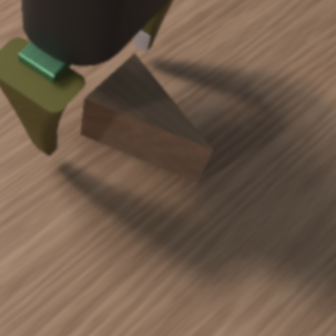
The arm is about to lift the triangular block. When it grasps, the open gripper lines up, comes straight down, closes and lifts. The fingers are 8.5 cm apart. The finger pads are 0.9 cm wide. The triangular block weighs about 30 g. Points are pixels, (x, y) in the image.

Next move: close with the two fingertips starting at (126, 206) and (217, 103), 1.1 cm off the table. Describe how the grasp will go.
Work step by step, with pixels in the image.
Way in: clear.
The fingers overlap it by 2.5 cm from their tips.
Width at the pads: 1.3 cm
Once gripped, the pads press on it about 15° from head-on.
Weight: about 30 g
Center of mass: (137, 117), 2.6 cm horizontally from the middle of where it's gripped
The pads can hold that.
Answer: It's held firmly, and lifts cleanly.
